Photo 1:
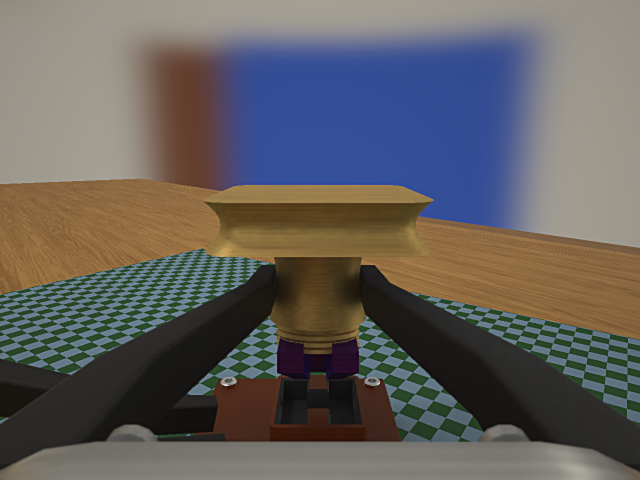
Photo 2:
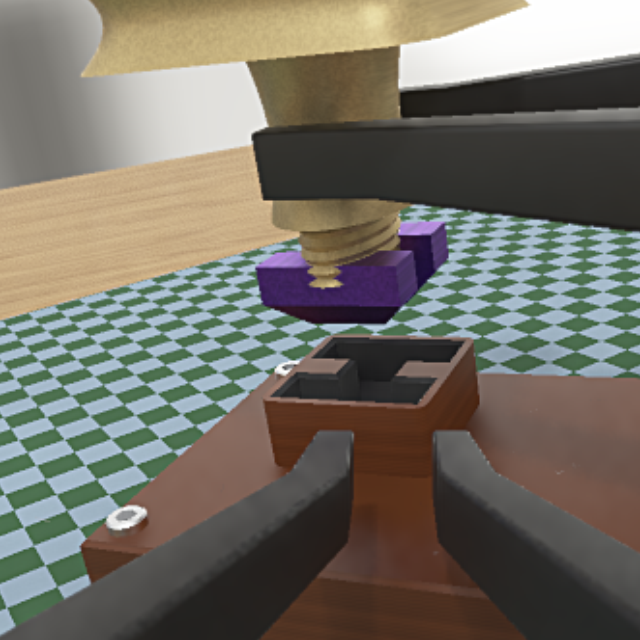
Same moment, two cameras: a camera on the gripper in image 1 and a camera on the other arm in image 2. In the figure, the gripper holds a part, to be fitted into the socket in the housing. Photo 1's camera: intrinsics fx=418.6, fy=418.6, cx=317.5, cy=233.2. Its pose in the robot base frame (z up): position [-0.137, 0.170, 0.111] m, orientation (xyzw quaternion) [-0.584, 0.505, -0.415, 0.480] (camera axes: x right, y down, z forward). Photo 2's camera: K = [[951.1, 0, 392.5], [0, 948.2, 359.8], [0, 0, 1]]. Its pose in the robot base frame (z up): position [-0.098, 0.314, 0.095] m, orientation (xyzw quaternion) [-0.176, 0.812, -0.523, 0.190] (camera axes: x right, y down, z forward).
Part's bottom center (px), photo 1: (318, 368)
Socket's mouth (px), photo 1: (318, 398)
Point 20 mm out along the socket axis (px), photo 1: (318, 341)
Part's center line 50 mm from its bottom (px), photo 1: (318, 215)
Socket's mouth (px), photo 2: (371, 367)
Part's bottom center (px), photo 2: (363, 309)
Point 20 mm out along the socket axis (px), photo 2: (355, 256)
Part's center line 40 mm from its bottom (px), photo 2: (327, 64)
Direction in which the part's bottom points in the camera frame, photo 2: [0.12, 0.92, 0.38]
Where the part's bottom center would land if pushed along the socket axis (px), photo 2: (371, 367)
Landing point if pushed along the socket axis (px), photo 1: (318, 398)
